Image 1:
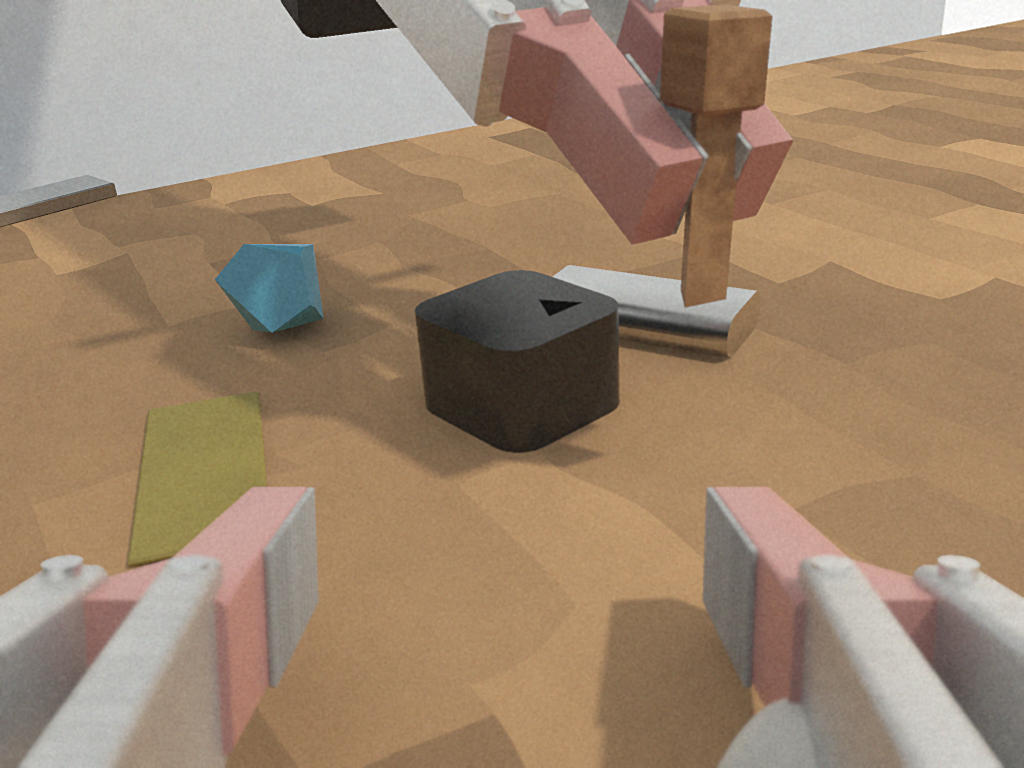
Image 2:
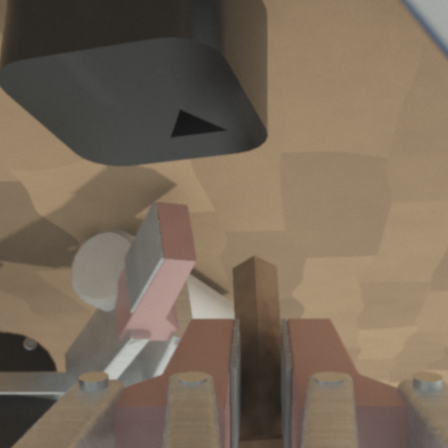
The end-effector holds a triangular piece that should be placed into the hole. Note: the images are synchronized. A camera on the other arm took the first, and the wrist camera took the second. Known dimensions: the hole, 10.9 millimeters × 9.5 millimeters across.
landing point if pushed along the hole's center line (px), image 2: [254, 208]
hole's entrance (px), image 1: [556, 305]

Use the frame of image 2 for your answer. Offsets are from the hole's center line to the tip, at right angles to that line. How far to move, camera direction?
39 mm toward the camera.

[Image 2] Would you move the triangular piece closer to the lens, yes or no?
Yes
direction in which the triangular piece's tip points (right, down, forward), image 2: [-0.05, -0.94, 0.33]
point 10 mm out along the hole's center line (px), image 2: [191, 178]
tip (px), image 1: [697, 298]
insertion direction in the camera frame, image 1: [0.06, 0.89, 0.45]
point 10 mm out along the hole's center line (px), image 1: [555, 265]

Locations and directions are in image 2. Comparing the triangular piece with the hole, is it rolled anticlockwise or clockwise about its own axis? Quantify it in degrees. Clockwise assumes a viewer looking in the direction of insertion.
15° clockwise
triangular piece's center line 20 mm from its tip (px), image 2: [259, 354]
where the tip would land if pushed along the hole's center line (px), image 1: [695, 357]
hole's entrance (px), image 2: [192, 126]

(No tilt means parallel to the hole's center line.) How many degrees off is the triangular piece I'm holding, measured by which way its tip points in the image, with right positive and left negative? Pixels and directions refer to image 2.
-3°

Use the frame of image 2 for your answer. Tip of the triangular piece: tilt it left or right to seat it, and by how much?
Right by 3°
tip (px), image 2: [254, 263]
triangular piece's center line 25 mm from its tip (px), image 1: [706, 173]

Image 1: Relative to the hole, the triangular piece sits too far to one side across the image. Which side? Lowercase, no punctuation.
right

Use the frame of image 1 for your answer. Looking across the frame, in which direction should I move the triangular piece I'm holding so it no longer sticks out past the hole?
To the left.

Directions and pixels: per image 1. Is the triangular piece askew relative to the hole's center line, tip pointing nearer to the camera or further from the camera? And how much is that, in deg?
2° nearer

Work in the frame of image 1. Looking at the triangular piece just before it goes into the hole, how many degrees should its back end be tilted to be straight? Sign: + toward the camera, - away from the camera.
+2°
